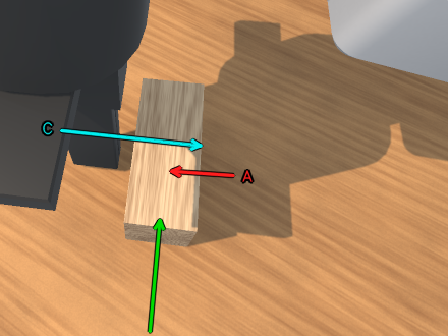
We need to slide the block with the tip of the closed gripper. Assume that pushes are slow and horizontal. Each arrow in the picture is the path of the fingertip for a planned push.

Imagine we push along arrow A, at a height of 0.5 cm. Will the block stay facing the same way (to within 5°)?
Yes
